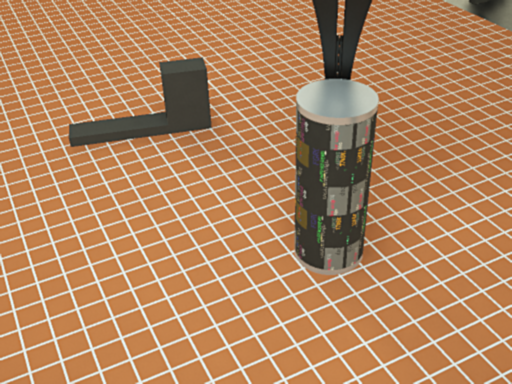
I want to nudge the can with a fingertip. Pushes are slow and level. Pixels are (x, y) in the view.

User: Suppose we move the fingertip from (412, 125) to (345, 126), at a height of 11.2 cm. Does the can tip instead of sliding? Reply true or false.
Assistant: true
